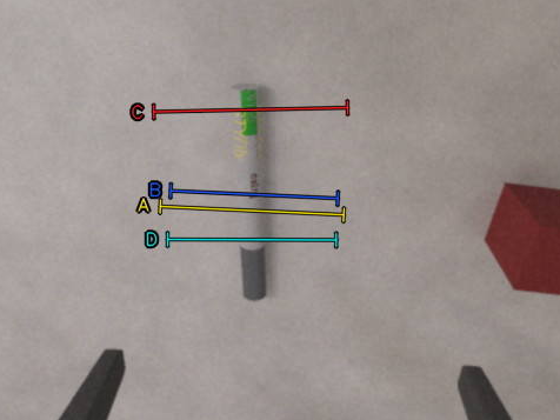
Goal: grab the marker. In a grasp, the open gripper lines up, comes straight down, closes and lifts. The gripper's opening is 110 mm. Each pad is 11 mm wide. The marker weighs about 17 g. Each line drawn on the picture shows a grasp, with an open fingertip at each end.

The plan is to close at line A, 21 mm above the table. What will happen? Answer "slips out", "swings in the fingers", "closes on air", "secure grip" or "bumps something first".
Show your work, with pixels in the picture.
Open fingertips: (160, 206) and (343, 214)
Way in: clear.
Between the pads: nothing. They close 5 mm short of it.
Answer: closes on air
